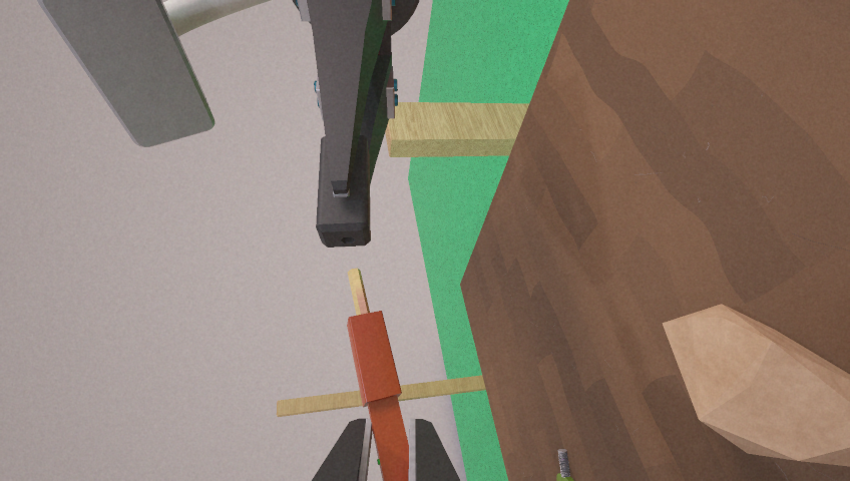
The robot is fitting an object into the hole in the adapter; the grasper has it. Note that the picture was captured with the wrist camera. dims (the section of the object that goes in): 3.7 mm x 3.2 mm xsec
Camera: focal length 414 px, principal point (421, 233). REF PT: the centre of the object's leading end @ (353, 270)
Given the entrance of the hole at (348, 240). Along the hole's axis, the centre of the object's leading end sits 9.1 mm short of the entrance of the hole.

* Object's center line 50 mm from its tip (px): (396, 467)
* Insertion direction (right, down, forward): [-0.07, -0.88, 0.47]
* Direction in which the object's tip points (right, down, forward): [-0.27, -0.85, 0.45]
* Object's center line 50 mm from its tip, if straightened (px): (352, 476)
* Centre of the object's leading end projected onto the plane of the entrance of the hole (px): (353, 242)
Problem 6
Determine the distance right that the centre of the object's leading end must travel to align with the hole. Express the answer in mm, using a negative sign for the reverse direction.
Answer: -2
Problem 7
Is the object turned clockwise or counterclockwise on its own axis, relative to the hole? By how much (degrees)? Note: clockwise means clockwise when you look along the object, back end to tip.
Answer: Can't tell exactly from this view: probably between 25.0° clockwise and 11.0° counterclockwise. I'd look again from closer, or from another side.
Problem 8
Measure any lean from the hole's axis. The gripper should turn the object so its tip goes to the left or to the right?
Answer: So the tip goes to the right.
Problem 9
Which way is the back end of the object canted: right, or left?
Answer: It's canted right.
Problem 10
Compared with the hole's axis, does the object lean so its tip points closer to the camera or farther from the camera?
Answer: Farther
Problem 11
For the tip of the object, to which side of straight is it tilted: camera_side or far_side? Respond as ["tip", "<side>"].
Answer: ["tip", "far_side"]
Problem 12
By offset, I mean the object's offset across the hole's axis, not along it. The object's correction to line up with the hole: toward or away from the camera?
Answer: Toward
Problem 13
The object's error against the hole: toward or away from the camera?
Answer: Away
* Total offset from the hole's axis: 2 mm
